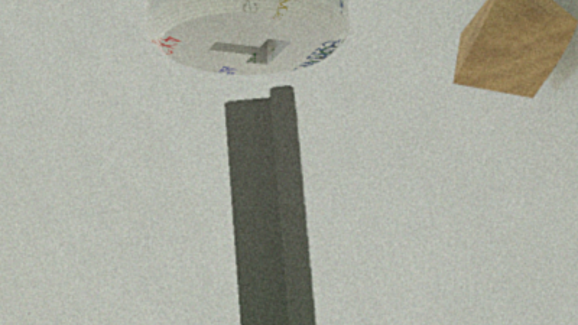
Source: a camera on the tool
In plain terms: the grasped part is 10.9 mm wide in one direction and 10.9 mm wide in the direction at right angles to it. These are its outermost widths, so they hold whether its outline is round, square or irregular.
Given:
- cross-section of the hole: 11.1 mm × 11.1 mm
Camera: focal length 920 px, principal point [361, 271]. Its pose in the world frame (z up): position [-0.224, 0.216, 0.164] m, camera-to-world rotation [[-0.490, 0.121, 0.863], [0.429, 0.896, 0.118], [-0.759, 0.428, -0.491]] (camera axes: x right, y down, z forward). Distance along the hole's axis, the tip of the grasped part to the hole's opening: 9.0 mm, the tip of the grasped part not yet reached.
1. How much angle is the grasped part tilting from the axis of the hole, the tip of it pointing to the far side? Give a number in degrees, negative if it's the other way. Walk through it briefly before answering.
If it were straight, the grasped part would be seen about 73° from end-on
It's seen about 66° from end-on
Its tail end leans 73 - 66 = 7° to the near side, so its tip points to the far side
So: +7
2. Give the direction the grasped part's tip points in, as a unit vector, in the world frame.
[0.12, -0.89, -0.45]
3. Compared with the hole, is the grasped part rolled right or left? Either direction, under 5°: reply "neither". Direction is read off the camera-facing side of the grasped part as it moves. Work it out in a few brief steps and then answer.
Across its tip, its midline runs from [229, 103] to [291, 98]
Matched to the hole, that would run from [230, 98] to [289, 103]
So it's rolled about 24° left
So: Left
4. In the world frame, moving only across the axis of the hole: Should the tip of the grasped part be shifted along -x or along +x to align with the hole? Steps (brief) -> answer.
Move right ≈ -2.0 mm, along [-0.40, 0.41, -0.82]
Move to the far side ≈ 2.1 mm, along [0.92, 0.18, -0.36]
x: -2.0 × -0.4 + 2.1 × 0.92 = 2.7 mm
So: +x
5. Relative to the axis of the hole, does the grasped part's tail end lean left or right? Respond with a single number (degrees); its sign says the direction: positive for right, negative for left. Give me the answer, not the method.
+2
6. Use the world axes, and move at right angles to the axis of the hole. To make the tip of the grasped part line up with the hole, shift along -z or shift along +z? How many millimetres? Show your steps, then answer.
Move right ≈ -2.0 mm, along [-0.40, 0.41, -0.82]
Move to the far side ≈ 2.1 mm, along [0.92, 0.18, -0.36]
z: -2.0 × -0.82 + 2.1 × -0.36 = 0.9 mm
So: 0.9 mm +z
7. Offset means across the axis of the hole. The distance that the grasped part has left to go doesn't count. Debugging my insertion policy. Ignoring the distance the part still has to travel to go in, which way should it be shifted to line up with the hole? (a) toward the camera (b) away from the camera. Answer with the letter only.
b
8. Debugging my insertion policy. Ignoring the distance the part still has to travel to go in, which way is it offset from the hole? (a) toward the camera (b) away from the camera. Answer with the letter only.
a
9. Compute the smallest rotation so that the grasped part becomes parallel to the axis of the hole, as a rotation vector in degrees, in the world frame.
[0, 3, -6]
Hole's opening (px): [246, 49]
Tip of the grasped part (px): [260, 100]
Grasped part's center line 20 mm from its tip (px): [270, 224]
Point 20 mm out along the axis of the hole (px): [250, 173]
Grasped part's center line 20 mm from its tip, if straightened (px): [265, 227]
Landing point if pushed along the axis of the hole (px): [258, 44]
